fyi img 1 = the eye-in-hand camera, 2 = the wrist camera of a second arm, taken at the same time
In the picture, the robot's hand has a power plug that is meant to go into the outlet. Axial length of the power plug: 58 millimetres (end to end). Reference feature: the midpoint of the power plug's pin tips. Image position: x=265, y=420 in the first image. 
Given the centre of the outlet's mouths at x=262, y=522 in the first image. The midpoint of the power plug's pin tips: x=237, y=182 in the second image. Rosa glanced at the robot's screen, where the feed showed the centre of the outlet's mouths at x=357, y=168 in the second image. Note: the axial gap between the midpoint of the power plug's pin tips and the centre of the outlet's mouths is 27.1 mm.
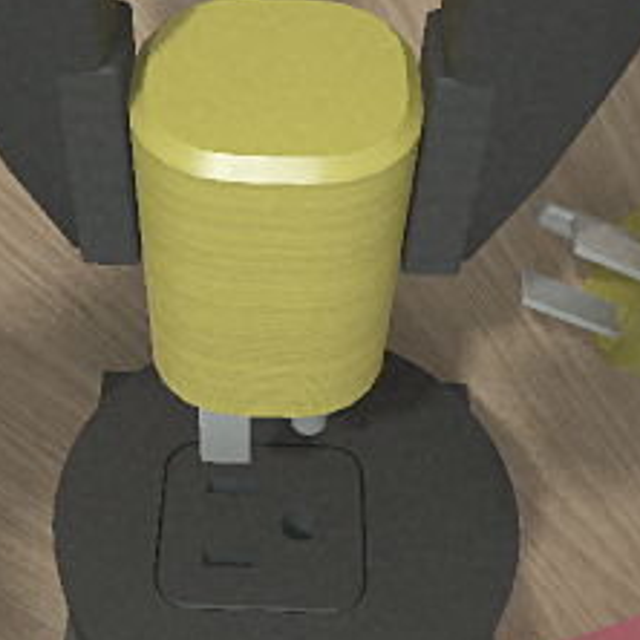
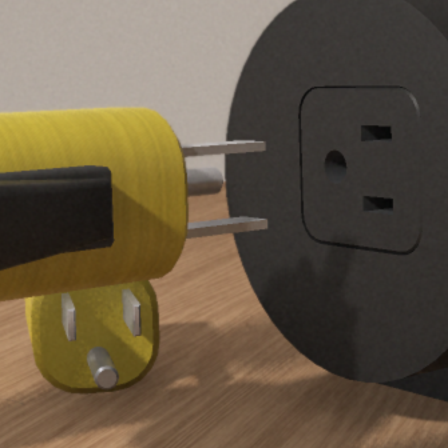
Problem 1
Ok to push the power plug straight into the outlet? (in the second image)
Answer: Yes. It's lined up and straight, so guide it straight in.
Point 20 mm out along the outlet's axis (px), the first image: x=264, y=451
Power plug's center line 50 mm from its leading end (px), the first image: x=274, y=137
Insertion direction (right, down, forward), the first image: [-0.01, 0.62, 0.79]
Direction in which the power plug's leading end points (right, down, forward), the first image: [-0.01, 0.61, 0.79]
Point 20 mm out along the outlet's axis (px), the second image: x=270, y=176
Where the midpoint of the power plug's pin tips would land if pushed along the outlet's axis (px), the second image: x=357, y=169
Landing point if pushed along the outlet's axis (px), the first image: x=262, y=520
